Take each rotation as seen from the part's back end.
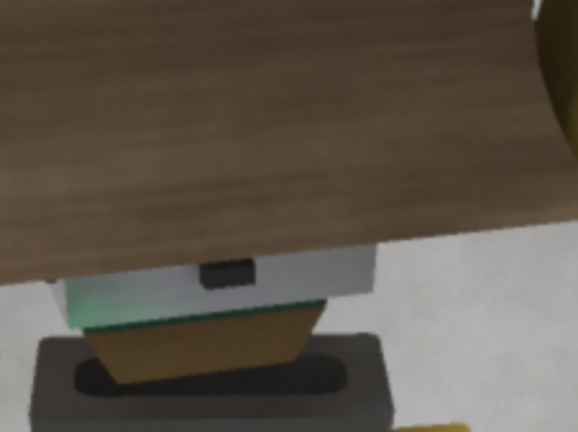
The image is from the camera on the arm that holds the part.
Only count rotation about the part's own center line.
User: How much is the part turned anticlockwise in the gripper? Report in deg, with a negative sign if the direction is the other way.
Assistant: 15
